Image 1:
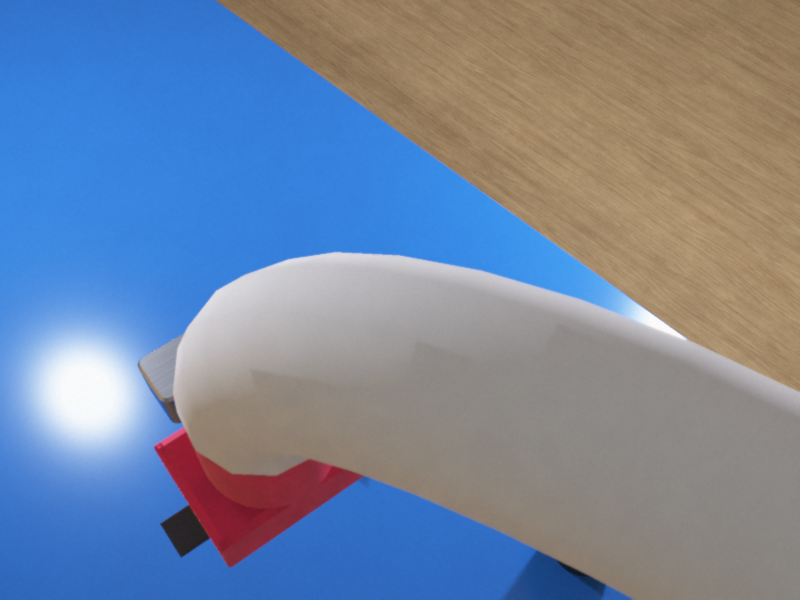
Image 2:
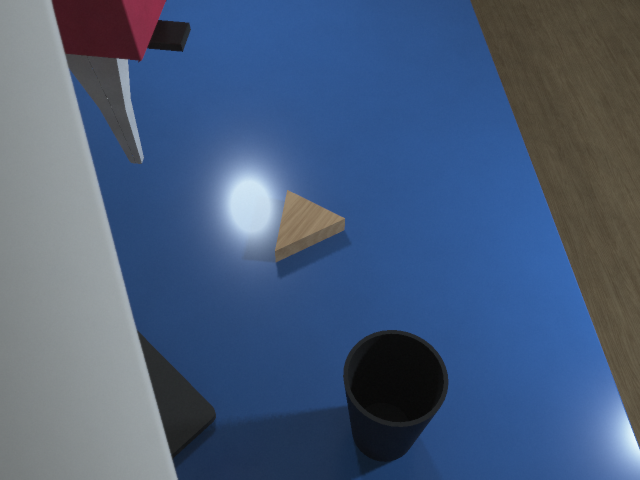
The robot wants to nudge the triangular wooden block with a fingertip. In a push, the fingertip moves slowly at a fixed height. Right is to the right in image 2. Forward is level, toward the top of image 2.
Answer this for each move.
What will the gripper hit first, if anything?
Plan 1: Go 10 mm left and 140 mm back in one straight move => Nothing
